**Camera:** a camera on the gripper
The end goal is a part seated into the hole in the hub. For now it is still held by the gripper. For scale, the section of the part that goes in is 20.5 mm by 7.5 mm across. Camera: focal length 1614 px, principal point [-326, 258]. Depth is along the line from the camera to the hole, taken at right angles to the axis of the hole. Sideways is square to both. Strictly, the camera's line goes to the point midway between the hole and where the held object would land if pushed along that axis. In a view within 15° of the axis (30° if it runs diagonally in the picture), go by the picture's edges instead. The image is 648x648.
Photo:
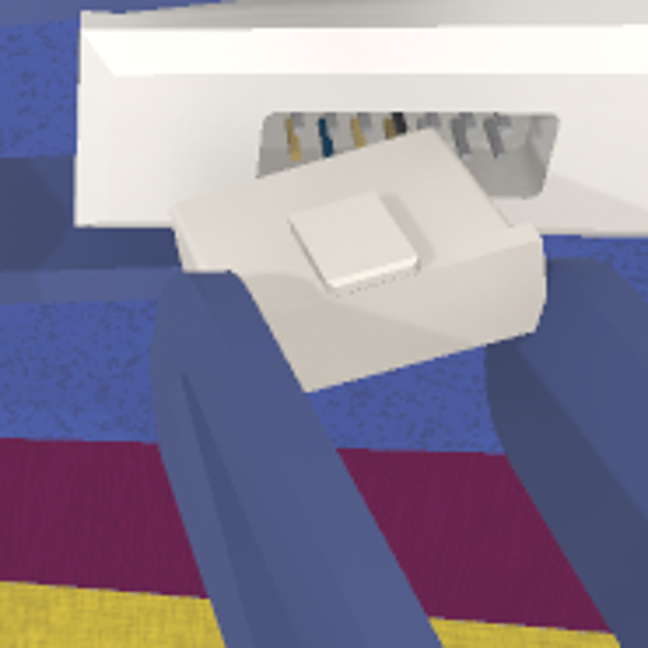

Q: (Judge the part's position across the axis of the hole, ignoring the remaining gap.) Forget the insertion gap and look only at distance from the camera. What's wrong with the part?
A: Too far from the camera.
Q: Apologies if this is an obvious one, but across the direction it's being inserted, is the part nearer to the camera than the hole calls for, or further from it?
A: further
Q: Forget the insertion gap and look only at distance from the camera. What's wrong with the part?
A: Too far from the camera.
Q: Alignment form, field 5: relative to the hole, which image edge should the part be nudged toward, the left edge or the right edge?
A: Right edge
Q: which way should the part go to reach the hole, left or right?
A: right
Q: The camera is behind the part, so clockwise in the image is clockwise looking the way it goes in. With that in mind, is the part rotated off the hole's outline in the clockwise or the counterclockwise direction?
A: It's rotated off in the counterclockwise direction.
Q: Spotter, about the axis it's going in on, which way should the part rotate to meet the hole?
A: Clockwise
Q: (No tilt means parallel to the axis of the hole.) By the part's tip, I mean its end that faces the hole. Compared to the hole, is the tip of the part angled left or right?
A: Left.
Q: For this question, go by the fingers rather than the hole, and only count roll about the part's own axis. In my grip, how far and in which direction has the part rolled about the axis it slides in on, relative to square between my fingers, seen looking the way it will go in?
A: 18° counterclockwise
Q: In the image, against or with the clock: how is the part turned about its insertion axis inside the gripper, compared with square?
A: against the clock
